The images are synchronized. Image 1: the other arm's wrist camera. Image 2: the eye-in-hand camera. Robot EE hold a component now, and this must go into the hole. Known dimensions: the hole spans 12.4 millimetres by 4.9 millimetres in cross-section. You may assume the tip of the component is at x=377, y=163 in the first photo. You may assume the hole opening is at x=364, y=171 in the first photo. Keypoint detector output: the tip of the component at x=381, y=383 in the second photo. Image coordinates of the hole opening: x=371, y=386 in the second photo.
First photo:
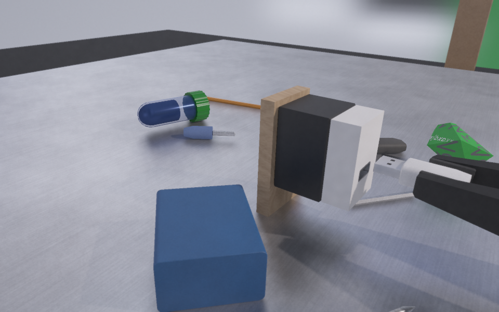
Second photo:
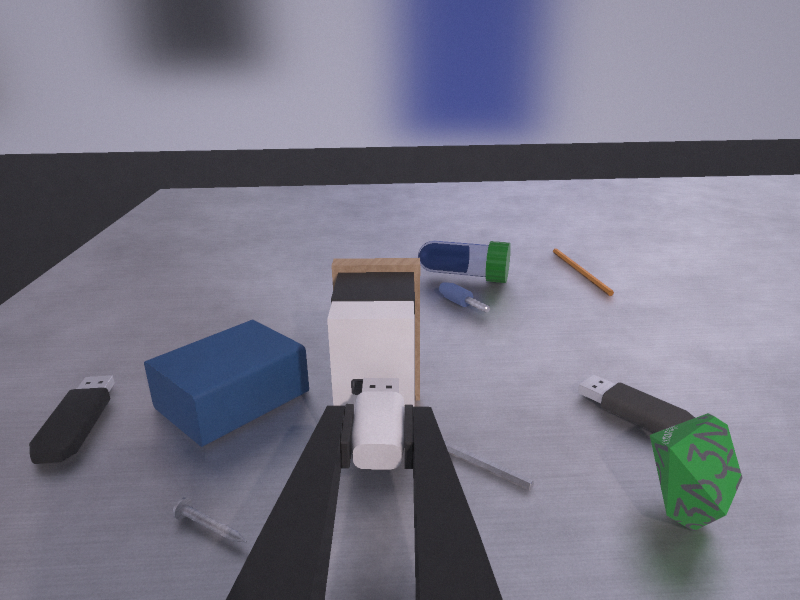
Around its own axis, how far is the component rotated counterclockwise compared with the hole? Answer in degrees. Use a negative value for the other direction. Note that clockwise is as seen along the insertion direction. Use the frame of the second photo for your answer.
-2
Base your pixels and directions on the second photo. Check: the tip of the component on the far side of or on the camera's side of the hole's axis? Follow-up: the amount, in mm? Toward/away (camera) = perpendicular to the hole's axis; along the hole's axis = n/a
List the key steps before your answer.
The second photo: tip at x=381, y=383, hole at x=371, y=386
The first photo: tip at x=377, y=163, hole at x=364, y=171
Let g be the gap along the axis, d the offset away from the second photo's camera, and s the offset to the right in the second photo
s ≈ 3.3 mm
In the second photo it looks -1.4 mm out along the axis: 0.54 g + 0.84 d - 0.01 s = -1.4
In the first photo it looks 4.7 mm out along the axis: 0.96 g + 0.09 d + 0.25 s = 4.7
Solving: g = 4.5 mm, d = -4.5 mm
Answer: camera's side, 4.5 mm
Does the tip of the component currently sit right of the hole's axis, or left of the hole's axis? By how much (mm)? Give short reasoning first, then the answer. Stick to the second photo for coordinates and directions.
Tip at x=381, y=383, hole at x=371, y=386
Gap along the axis ≈ 4.5 mm
Pushed straight in, it lands at x=381, y=376
Its miss has a component of 9.6 px right
Scale that way ≈ 2.9 px/mm
Offset = 9.6 / 2.9 = 3.3 mm
Answer: right, 3.3 mm
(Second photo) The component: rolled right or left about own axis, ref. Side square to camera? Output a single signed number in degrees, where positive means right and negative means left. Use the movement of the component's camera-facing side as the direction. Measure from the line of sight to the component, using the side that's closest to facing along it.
-3
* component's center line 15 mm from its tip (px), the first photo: x=410, y=172
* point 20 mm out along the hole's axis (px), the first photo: x=407, y=184
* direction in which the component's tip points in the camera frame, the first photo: [-0.81, -0.26, 0.53]
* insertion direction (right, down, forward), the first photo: [-0.81, -0.26, 0.53]
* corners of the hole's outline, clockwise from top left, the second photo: x=352, y=380, x=389, y=380, x=389, y=392, x=353, y=392
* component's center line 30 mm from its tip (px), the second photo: x=378, y=439
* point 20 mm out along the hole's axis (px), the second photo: x=368, y=421
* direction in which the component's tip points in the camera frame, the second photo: [-0.01, -0.40, 0.92]
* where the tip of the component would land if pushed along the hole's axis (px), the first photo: x=368, y=160
